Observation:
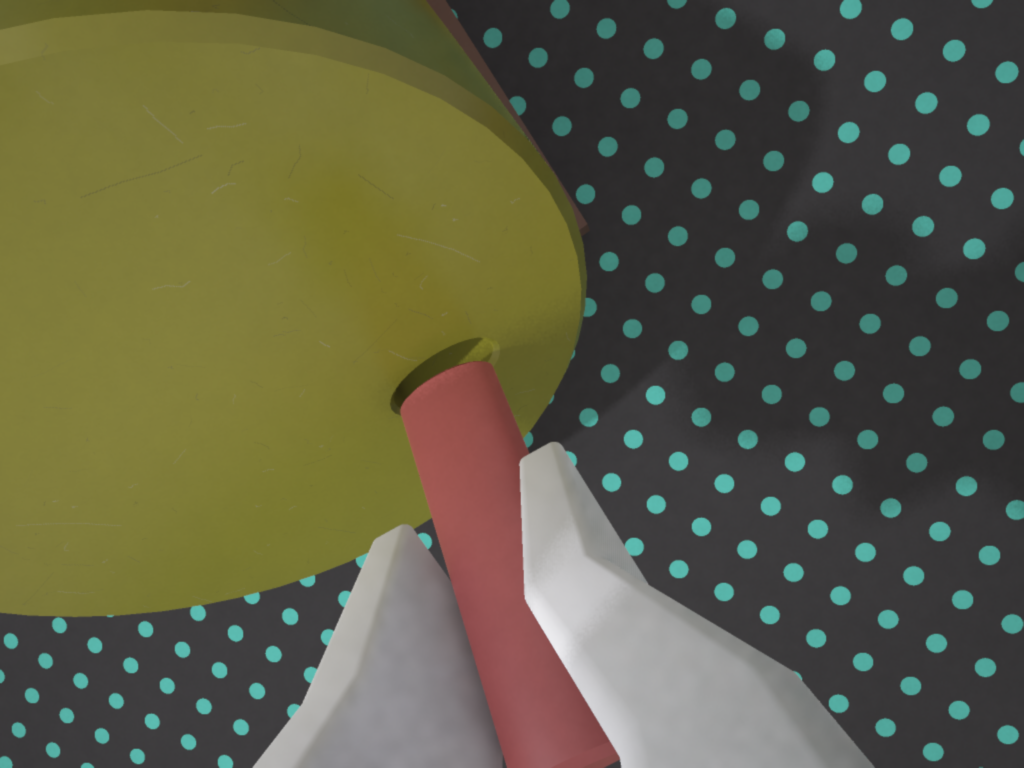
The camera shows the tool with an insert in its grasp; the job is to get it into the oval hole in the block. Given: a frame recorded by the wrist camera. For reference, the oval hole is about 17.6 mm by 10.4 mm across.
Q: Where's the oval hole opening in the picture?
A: (445, 378)

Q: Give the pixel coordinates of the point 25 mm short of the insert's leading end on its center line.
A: (497, 533)

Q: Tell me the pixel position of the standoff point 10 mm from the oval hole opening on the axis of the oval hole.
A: (468, 429)

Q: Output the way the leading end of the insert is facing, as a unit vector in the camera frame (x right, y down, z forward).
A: [-0.32, -0.75, 0.58]

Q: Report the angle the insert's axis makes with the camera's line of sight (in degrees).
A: 53°

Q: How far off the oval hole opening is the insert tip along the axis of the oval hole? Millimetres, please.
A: 2.3 mm

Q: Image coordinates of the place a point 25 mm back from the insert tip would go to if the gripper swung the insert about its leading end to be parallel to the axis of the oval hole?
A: (510, 529)

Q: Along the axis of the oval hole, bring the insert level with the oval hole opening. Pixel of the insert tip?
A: (439, 373)

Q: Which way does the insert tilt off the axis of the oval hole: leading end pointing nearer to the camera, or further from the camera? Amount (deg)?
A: further, 1°

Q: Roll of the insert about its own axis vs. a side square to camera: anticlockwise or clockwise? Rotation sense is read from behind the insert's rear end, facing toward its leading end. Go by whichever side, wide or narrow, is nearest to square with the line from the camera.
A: anticlockwise

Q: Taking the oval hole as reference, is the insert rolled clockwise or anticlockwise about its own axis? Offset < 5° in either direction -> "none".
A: none

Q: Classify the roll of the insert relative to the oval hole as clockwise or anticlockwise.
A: clockwise

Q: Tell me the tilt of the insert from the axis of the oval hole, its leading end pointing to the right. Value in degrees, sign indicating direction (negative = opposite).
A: 4

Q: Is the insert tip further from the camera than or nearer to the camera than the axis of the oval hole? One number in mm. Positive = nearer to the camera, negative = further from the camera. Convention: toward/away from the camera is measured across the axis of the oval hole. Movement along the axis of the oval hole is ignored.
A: 1.5

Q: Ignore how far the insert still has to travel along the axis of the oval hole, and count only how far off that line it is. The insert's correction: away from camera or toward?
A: Away from the camera.
